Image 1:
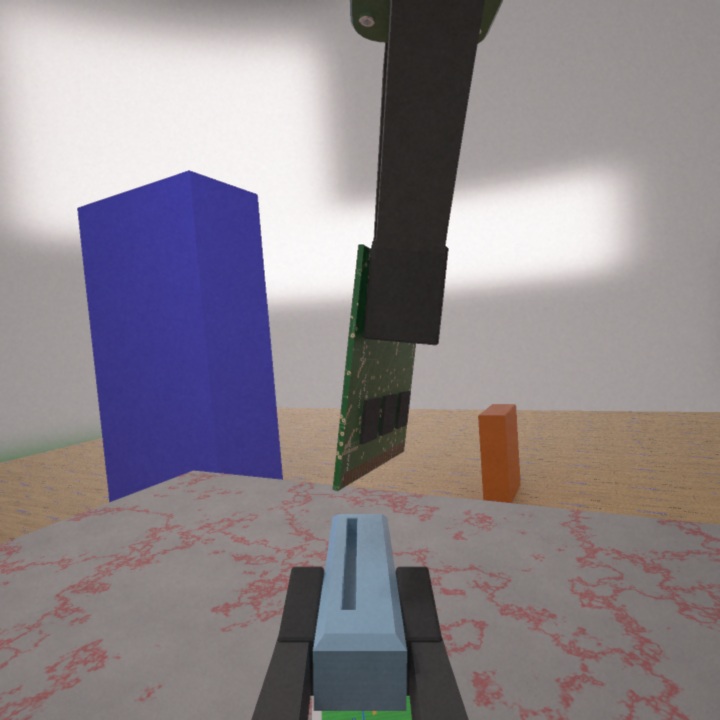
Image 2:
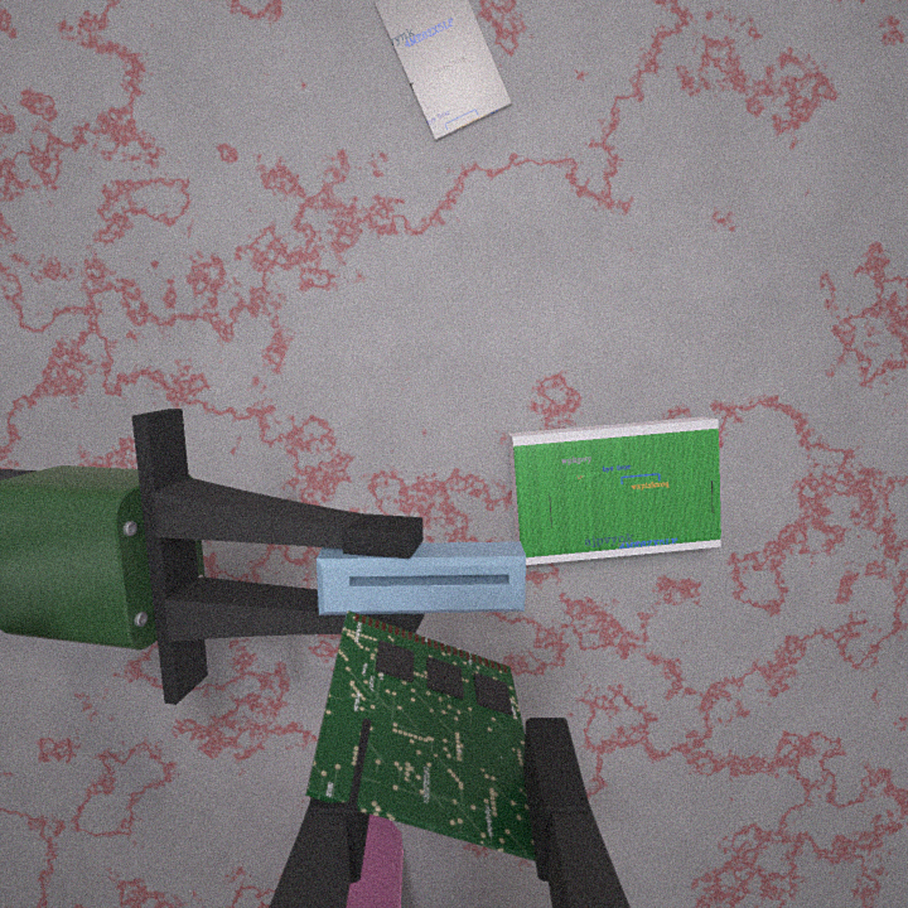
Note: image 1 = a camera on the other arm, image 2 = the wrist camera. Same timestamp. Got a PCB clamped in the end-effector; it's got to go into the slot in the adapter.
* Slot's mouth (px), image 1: [350, 554]
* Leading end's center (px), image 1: [374, 467]
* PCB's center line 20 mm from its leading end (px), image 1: [381, 400]
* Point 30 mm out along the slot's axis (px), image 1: [350, 455]
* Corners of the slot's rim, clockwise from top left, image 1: [347, 517], [357, 517], [355, 609], [341, 609]
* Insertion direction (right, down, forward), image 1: [0.00, 1.00, 0.07]
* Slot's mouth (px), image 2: [429, 580]
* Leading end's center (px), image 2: [430, 640]
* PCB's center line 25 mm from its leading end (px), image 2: [431, 702]
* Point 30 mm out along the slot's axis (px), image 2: [428, 625]
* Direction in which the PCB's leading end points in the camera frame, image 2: [-0.05, -0.30, 0.95]
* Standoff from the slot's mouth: 26 mm
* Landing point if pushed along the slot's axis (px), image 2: [430, 600]
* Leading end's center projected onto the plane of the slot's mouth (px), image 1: [374, 554]
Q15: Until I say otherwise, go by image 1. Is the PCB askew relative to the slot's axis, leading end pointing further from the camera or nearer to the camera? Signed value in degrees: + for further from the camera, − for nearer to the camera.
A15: -1.1
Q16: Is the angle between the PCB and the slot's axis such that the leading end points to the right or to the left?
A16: Left
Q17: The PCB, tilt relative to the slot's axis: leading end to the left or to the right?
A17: Left
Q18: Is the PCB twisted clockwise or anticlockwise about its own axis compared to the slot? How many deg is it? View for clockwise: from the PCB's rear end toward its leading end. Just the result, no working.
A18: 23.8° clockwise
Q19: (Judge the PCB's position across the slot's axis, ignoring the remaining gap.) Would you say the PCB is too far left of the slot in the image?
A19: No
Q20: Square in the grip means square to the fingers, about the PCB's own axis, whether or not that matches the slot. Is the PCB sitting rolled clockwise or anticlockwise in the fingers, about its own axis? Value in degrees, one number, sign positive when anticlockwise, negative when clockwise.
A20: -23.9
